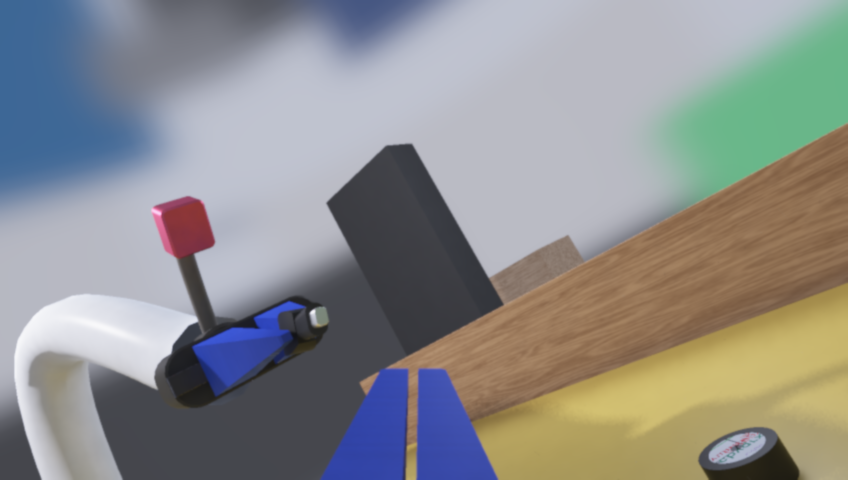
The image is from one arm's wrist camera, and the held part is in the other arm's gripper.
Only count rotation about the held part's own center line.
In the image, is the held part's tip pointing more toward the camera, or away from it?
Toward
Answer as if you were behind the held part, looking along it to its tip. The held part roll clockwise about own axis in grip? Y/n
No
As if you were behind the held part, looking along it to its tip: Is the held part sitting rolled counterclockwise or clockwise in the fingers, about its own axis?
Counterclockwise
